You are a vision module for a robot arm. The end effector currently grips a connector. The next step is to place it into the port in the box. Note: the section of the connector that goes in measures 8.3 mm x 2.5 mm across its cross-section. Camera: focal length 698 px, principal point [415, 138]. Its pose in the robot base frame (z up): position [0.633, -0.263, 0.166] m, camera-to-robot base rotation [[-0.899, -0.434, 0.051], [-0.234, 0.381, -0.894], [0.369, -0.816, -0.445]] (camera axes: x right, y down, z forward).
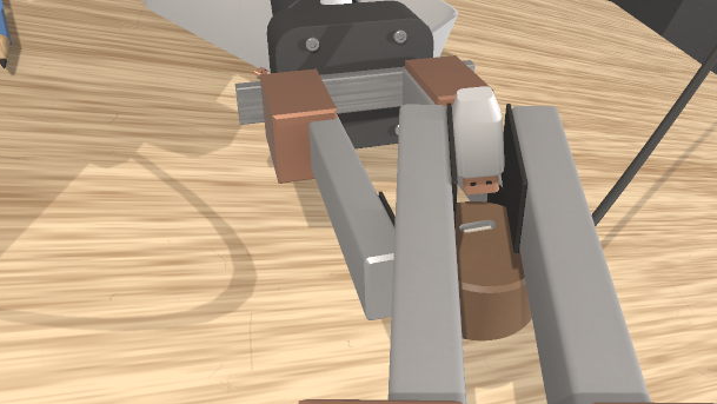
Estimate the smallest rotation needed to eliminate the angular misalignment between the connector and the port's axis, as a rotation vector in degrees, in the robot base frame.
[4, -8, 0]
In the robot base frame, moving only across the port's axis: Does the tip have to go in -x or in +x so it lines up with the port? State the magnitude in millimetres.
1 mm -x
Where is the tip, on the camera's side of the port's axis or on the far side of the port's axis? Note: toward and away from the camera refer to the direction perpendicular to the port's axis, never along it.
Far side
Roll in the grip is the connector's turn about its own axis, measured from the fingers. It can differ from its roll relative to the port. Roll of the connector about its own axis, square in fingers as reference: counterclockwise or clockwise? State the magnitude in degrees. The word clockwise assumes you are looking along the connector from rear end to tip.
1 degree counterclockwise
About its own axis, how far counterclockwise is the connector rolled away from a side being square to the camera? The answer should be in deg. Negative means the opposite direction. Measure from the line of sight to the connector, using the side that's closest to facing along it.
+3
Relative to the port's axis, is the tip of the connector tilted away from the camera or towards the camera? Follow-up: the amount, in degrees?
2 degrees away
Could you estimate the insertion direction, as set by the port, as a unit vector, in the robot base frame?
[-0.29, -0.17, -0.94]
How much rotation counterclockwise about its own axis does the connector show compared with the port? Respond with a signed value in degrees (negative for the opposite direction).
-16
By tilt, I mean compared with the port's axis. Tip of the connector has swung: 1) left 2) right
2
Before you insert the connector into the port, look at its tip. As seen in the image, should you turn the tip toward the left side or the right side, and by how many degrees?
The left side, 9 degrees
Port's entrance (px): [478, 226]
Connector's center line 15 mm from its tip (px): [477, 139]
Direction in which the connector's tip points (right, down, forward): [0.11, 0.81, 0.57]
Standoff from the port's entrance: 6 mm
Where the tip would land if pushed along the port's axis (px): [478, 210]
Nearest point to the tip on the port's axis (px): [480, 206]
